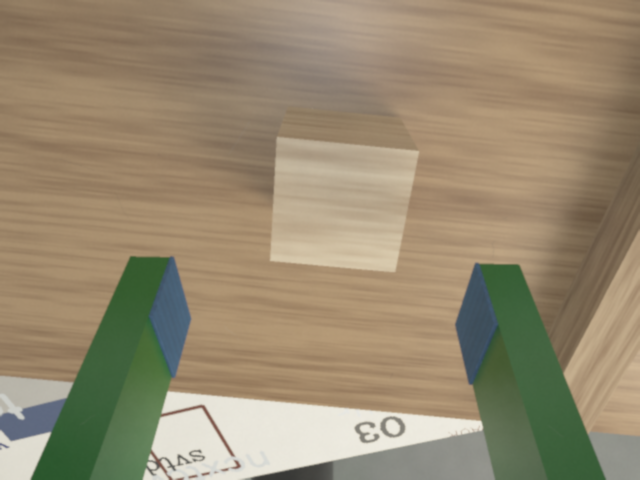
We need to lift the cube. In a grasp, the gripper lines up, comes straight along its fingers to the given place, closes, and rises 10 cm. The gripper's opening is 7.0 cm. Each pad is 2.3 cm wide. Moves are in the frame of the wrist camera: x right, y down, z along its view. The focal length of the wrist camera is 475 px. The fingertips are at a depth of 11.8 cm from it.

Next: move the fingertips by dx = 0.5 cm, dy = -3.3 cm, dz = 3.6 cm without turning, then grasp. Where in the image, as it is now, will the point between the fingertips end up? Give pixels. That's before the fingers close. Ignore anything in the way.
[337, 178]

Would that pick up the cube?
Yes

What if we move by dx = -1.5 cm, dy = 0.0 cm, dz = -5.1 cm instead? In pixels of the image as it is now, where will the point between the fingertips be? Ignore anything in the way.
[223, 331]

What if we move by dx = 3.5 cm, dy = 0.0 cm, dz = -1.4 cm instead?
[483, 299]

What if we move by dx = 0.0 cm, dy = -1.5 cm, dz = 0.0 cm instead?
[323, 233]
